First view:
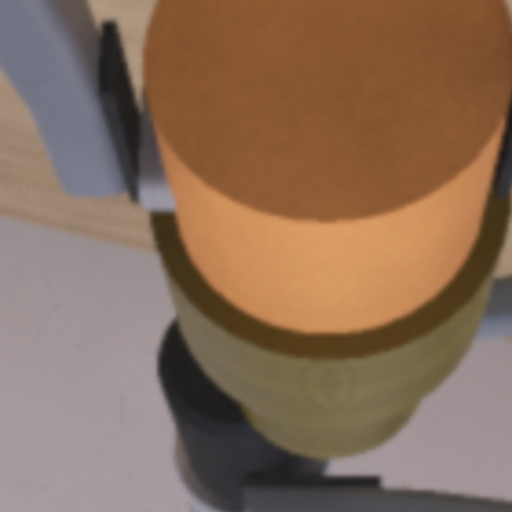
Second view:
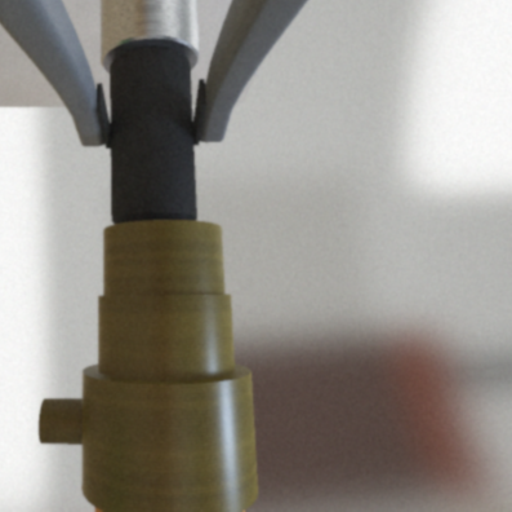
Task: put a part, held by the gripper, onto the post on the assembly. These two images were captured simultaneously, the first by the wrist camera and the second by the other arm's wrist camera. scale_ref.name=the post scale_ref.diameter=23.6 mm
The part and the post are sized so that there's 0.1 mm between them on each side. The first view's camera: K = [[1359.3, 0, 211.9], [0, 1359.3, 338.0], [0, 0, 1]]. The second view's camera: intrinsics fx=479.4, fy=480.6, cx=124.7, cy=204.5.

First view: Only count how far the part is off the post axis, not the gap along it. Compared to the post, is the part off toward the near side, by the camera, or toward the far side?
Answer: Toward the near side, 3.1 mm.
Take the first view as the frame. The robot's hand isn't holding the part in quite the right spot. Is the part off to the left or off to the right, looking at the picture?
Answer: It's off to the right.
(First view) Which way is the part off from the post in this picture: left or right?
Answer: right
